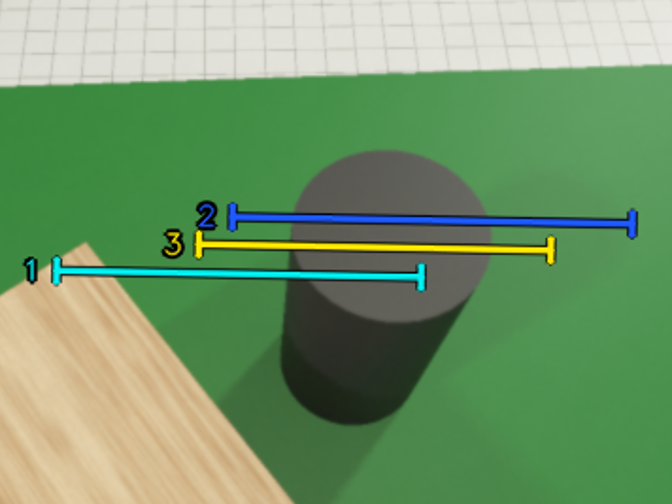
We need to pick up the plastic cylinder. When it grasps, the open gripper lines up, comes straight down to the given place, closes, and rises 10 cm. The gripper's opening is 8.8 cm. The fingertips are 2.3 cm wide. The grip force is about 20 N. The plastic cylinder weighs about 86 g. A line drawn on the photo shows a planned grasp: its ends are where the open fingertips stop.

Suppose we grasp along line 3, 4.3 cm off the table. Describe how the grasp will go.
It's held firmly, and lifts cleanly.
